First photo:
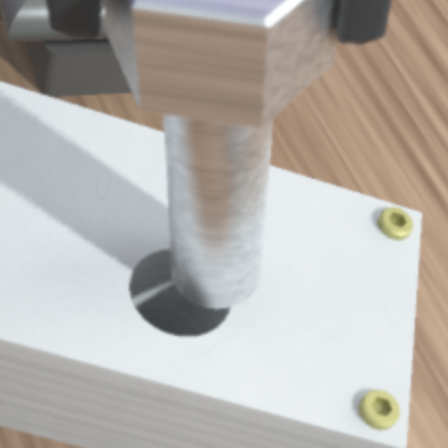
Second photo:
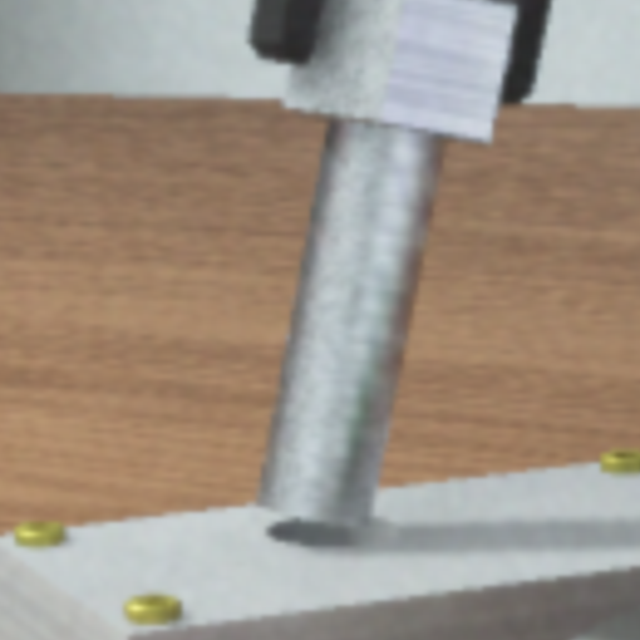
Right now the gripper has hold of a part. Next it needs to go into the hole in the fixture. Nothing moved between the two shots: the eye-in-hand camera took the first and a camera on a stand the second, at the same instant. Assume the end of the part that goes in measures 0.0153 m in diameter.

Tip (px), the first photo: (216, 270)
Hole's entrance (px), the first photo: (181, 291)
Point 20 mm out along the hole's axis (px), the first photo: (209, 222)
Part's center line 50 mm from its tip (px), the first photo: (219, 48)
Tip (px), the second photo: (312, 514)
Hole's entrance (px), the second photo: (333, 530)
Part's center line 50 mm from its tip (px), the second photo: (388, 127)
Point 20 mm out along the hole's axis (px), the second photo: (332, 381)
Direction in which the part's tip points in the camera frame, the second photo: [-0.16, 0.97, 0.20]
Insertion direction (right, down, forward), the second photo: [0.05, 0.95, 0.30]
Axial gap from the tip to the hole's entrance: 3.6 mm
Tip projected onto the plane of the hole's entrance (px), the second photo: (312, 540)
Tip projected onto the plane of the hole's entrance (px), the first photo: (211, 282)
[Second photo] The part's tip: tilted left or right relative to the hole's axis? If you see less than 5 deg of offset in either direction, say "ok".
Left
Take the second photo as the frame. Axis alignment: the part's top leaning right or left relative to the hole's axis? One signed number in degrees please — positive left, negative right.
-11
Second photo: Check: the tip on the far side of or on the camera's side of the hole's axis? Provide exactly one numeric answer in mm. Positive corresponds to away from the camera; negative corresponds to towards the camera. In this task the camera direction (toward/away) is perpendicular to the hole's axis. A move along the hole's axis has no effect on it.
-5.3
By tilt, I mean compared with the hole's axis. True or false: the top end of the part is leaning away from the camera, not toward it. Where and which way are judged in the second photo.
True
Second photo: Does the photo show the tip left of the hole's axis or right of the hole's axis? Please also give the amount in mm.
Left, 2.7 mm
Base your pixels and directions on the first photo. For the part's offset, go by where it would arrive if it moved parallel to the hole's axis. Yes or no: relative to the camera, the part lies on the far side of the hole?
Yes
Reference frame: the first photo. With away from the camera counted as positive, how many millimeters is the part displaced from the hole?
4.3 mm
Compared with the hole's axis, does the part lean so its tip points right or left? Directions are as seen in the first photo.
Right
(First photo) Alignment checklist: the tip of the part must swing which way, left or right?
left
